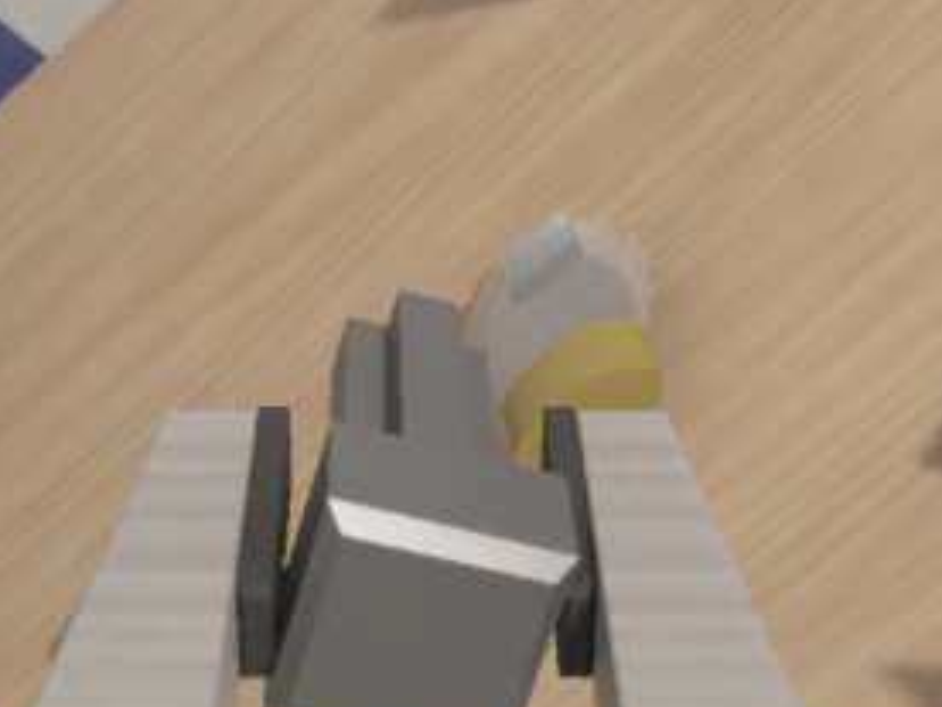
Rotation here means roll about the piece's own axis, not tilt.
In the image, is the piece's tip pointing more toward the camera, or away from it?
Away
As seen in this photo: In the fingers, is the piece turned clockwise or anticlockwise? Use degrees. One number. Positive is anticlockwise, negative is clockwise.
-16
